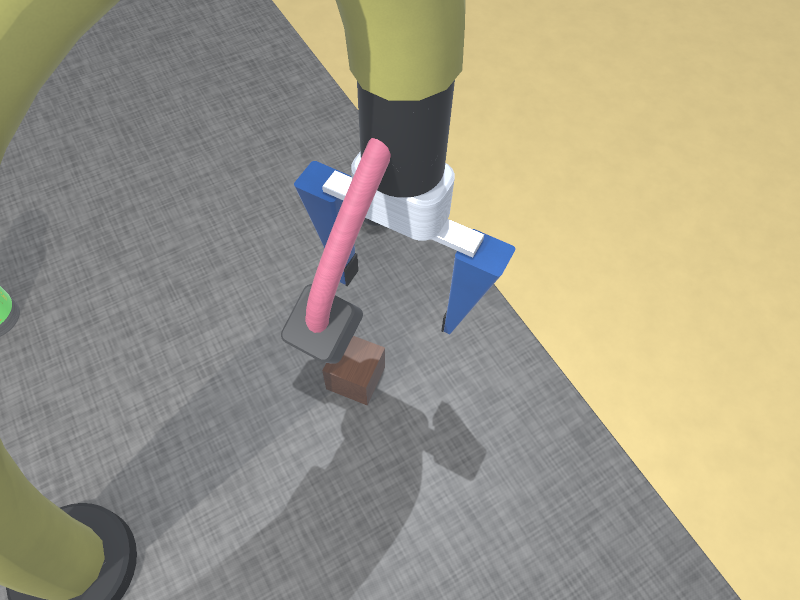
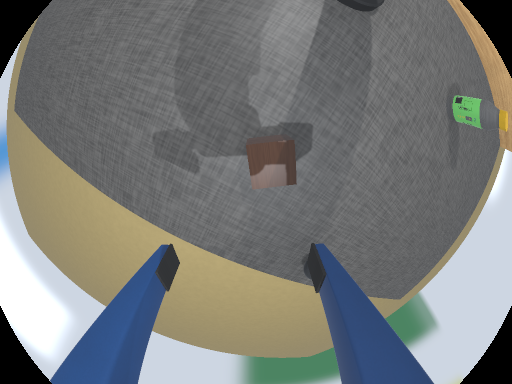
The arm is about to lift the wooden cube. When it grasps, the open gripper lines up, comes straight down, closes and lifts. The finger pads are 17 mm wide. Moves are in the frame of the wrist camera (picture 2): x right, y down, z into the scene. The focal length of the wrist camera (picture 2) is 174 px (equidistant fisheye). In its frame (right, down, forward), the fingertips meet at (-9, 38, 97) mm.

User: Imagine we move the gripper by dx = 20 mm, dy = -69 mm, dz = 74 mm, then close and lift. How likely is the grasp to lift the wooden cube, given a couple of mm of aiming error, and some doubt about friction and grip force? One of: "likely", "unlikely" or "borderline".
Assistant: likely

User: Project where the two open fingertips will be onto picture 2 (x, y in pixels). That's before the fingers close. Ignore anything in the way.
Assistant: (225, 162) and (306, 161)

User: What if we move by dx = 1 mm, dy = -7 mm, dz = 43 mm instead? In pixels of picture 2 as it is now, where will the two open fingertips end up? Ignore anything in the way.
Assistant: (198, 229) and (295, 228)

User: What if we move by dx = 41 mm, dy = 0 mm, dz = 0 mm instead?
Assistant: (240, 257) and (364, 246)
